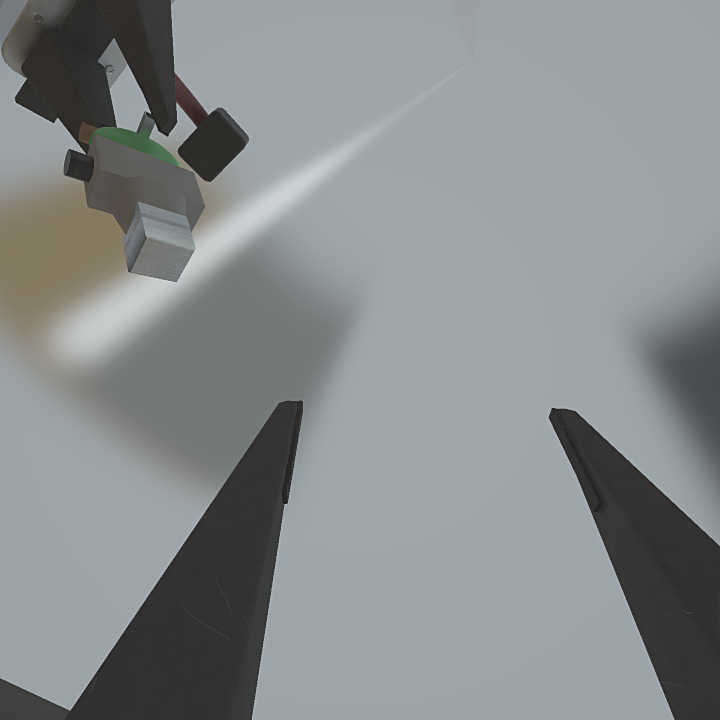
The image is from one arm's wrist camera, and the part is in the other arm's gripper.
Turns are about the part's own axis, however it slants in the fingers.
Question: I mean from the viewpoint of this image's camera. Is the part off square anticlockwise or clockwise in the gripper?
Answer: anticlockwise
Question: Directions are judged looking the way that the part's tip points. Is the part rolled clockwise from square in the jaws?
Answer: yes
